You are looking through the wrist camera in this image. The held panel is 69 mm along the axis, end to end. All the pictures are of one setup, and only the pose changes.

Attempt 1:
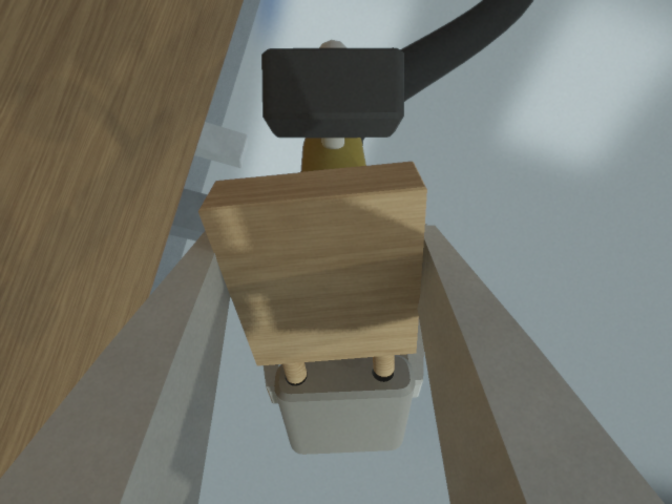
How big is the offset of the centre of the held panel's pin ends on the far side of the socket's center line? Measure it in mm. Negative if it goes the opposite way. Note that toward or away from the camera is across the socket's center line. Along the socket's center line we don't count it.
-0.1
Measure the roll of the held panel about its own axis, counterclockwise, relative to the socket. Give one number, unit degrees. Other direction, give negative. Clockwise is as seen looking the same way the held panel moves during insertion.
0
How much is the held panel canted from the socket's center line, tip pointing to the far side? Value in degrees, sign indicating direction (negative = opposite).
-4

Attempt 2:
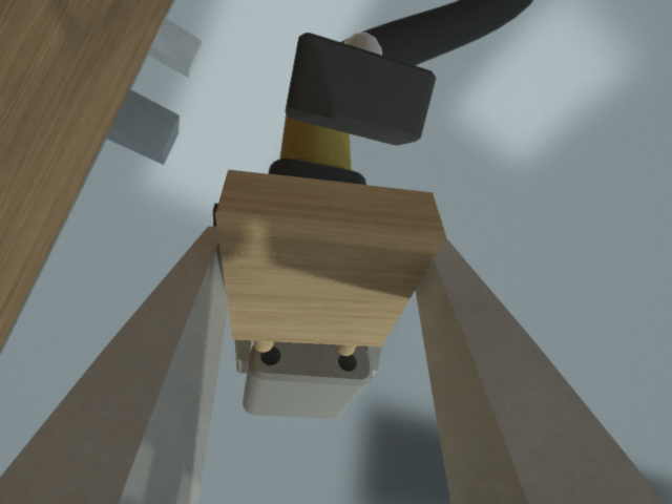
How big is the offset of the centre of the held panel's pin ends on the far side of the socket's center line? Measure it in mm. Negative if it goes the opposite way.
0.2
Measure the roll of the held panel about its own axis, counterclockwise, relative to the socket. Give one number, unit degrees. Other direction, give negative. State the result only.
0

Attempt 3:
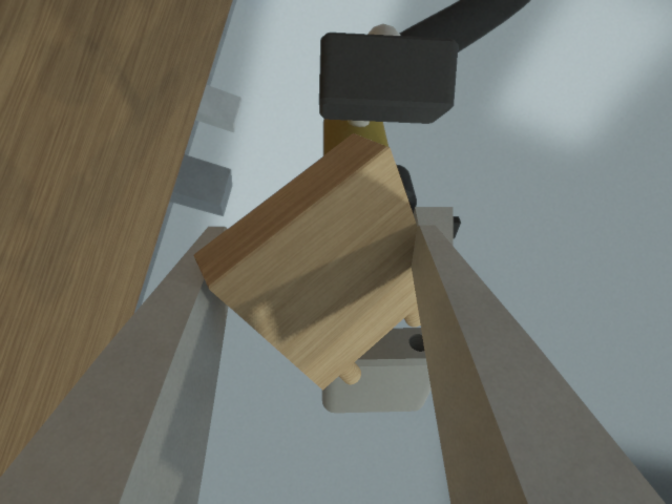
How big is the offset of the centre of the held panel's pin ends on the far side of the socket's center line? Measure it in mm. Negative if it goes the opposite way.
-5.5
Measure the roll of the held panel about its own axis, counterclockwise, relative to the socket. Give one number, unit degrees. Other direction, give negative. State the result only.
32
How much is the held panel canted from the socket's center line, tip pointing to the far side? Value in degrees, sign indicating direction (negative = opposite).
8

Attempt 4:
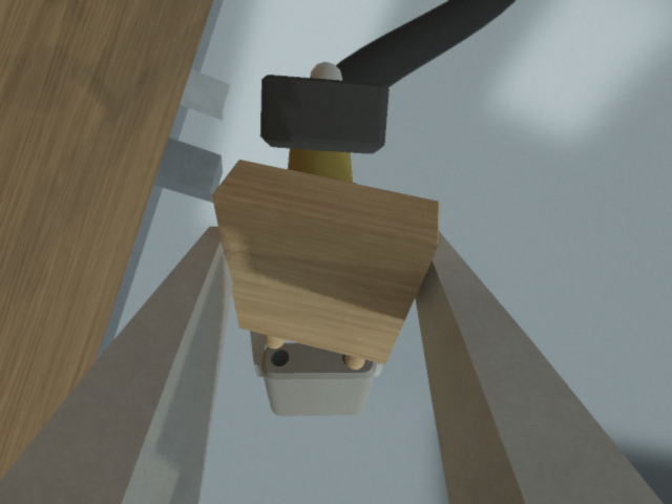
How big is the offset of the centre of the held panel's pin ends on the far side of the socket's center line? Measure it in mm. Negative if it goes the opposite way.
-7.2
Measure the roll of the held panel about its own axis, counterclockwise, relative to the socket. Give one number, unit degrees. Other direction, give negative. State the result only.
-14
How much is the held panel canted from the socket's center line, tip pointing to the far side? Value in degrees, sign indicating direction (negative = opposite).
0

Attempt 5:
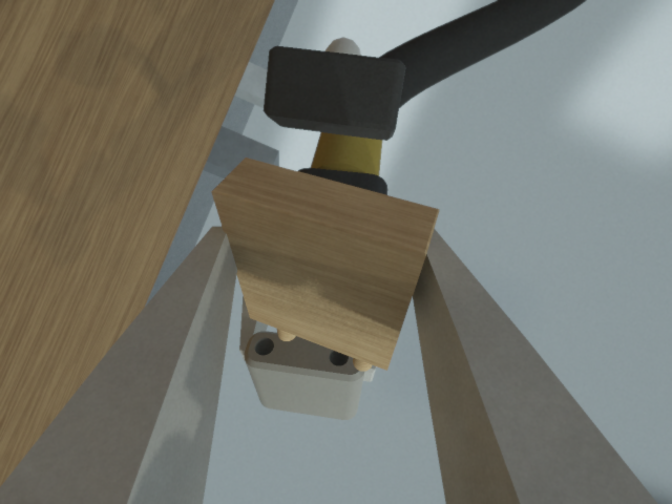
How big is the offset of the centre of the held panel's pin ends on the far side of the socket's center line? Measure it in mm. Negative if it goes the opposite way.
-4.3
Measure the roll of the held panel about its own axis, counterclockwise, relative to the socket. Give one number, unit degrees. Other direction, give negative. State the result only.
-14
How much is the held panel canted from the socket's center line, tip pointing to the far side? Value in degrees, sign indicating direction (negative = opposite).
2

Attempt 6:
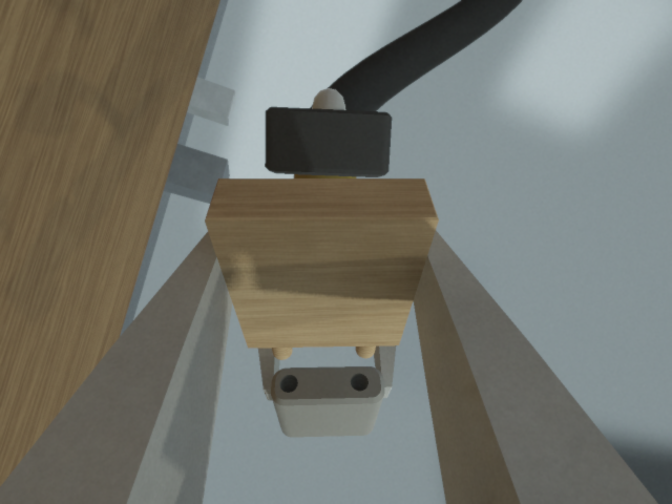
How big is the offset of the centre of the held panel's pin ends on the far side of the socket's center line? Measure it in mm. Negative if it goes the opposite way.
0.0
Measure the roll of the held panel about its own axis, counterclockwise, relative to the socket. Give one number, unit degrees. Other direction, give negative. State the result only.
0
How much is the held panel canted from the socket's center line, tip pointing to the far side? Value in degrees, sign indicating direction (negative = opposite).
0

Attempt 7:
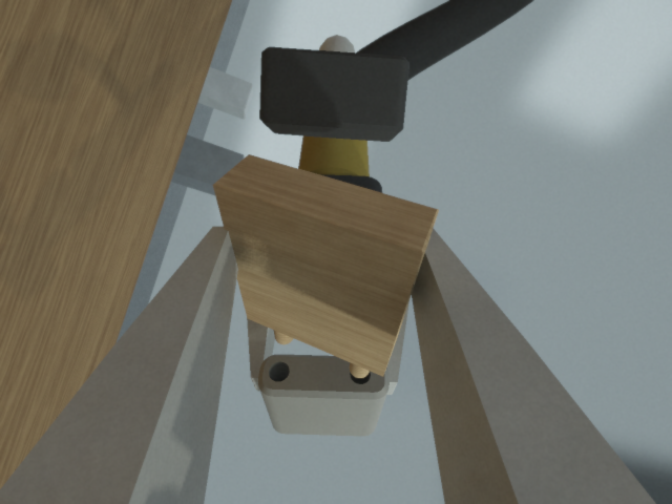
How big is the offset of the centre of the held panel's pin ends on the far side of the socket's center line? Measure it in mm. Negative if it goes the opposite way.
4.3
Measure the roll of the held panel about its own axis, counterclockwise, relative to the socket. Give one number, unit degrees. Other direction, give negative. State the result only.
-22
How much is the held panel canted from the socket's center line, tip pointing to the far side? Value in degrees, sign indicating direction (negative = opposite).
-1

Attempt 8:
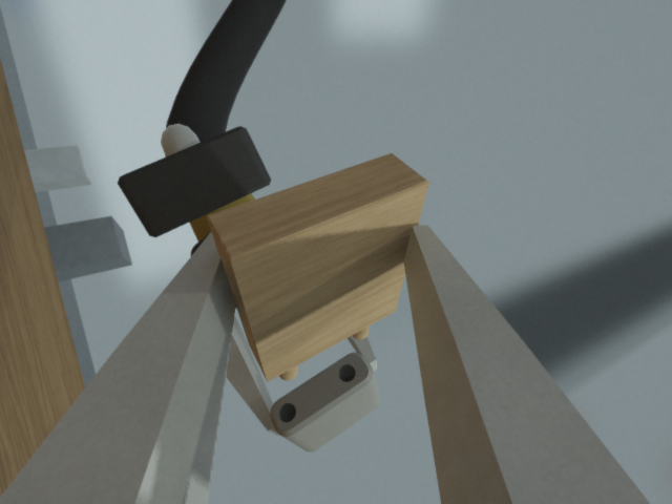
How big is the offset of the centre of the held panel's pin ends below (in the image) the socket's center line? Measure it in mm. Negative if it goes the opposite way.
-5.5
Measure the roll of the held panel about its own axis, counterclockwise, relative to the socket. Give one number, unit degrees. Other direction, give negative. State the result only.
1
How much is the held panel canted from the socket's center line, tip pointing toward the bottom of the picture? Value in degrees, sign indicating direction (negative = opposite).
6
